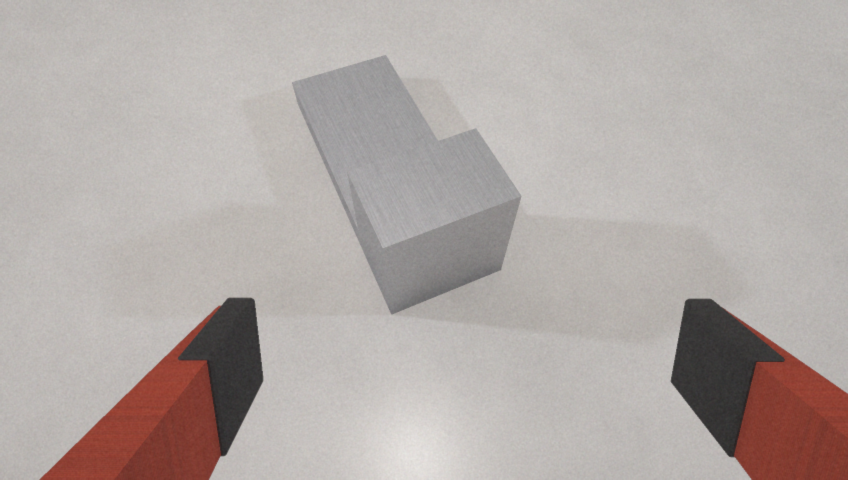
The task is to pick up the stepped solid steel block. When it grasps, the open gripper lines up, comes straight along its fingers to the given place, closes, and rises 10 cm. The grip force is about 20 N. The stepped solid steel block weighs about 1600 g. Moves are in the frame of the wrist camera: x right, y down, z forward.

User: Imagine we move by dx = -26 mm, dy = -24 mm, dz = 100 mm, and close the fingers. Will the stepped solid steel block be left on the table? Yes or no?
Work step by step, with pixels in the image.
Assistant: Open fingertips: (273, 234) and (494, 235)
Their height above the table: 32 mm
Way in: a finger hits the stepped solid steel block at (500, 218).
Answer: Yes

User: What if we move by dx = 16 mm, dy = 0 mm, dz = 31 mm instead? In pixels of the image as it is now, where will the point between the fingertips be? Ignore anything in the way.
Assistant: (515, 319)

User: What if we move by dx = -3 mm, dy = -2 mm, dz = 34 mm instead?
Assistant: (446, 311)

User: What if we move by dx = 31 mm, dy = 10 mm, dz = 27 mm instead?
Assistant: (574, 357)

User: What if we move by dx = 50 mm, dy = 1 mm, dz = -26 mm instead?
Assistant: (784, 375)
